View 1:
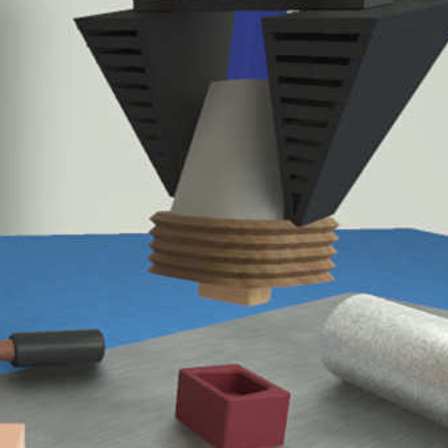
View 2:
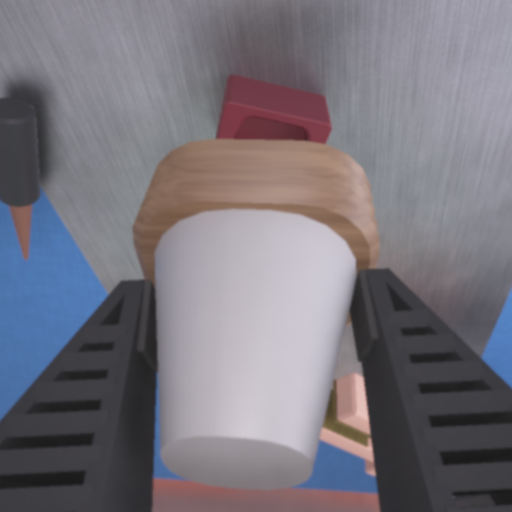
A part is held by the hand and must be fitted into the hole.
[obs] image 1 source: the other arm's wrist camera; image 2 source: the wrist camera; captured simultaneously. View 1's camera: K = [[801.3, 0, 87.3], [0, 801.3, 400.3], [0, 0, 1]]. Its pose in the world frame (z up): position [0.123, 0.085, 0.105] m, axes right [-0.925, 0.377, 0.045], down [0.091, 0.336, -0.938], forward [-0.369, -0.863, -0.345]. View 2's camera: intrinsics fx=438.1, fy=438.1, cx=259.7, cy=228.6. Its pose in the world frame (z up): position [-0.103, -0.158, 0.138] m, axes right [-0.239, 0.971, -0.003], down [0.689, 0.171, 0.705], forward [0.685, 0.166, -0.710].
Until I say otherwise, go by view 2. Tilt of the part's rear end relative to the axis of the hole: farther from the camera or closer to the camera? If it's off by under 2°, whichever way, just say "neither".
neither
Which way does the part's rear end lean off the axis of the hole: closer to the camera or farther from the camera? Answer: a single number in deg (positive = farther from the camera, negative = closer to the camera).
-1
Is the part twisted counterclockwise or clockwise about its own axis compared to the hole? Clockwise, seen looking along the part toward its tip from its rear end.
Counterclockwise
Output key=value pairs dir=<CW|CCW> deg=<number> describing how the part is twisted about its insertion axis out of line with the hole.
dir=CCW deg=15
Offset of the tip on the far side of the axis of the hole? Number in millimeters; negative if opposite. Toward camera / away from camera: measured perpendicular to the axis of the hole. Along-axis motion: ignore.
0
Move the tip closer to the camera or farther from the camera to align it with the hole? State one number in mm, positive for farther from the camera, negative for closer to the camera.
0
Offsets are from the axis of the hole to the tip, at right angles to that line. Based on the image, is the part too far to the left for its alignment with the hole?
Yes
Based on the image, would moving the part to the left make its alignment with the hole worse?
Yes
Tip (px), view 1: (236, 299)
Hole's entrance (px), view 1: (232, 380)
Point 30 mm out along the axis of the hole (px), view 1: (242, 294)
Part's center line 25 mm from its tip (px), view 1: (242, 223)
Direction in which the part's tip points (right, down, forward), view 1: [-0.02, 0.96, 0.29]
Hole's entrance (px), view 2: (270, 147)
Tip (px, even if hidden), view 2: (262, 204)
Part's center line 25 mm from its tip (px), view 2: (255, 272)
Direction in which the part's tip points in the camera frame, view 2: [0.07, -0.69, 0.72]
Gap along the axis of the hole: 28 mm
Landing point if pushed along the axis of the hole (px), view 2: (262, 146)
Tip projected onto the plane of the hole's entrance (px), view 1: (227, 378)
